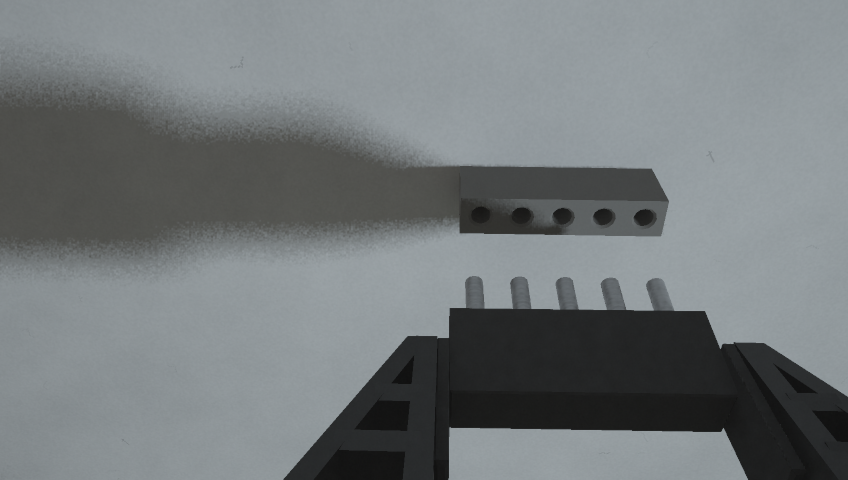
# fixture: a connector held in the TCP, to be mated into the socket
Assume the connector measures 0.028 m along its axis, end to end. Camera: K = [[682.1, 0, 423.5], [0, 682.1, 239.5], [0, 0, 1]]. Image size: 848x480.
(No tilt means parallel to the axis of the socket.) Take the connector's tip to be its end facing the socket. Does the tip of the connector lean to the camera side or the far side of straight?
It leans to the camera side, by 6°.
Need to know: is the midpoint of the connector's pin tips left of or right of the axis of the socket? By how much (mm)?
Left, 2.5 mm
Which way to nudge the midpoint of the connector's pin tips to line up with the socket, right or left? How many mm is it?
Right, 2.5 mm
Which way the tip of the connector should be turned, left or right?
It should be turned to the left.
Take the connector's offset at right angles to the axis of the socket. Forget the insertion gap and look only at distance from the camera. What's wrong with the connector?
Too far from the camera.
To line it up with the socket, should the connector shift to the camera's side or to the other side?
the camera's side
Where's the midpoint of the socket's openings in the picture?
(562, 217)
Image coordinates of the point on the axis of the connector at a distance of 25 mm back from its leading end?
(586, 399)
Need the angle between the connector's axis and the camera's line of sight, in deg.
44°
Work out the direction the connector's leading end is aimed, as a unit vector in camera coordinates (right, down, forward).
[0.02, -0.64, 0.77]
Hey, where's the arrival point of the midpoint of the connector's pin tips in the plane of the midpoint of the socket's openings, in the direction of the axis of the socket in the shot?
(551, 229)
